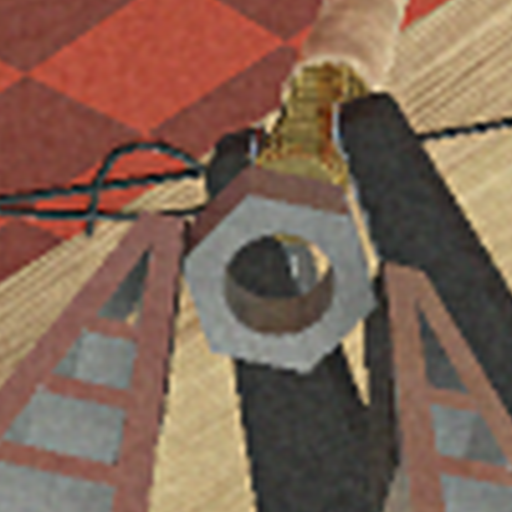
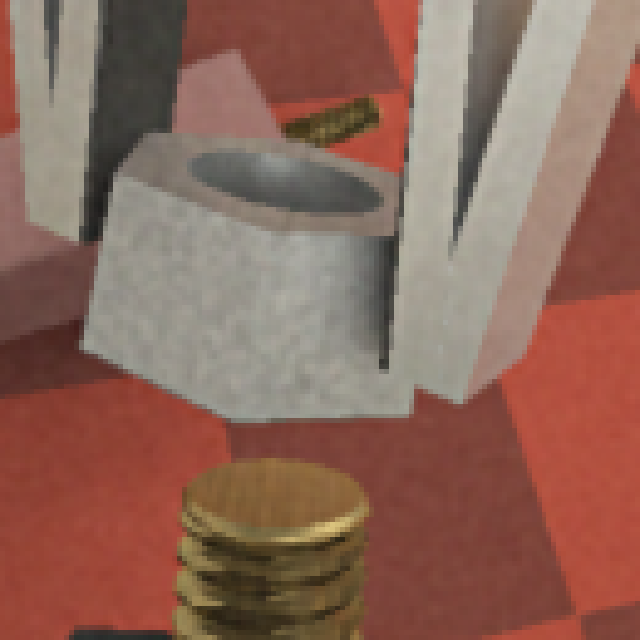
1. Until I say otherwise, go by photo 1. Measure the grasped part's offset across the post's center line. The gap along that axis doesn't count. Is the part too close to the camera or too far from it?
Too far
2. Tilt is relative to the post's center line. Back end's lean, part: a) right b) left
a
